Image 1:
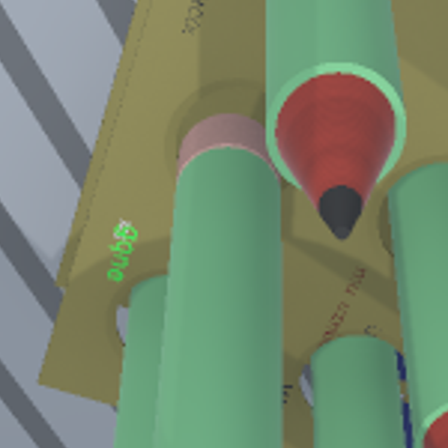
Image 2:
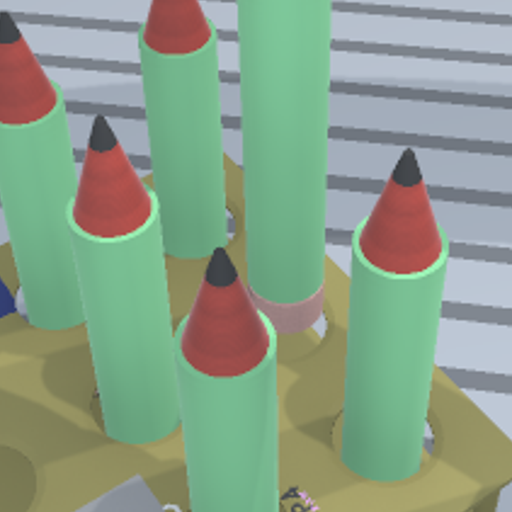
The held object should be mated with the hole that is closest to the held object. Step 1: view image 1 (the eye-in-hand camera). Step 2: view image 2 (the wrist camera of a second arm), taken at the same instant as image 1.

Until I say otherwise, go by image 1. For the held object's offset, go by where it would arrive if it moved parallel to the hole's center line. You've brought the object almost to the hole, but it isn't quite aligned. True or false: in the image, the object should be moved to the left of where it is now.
False
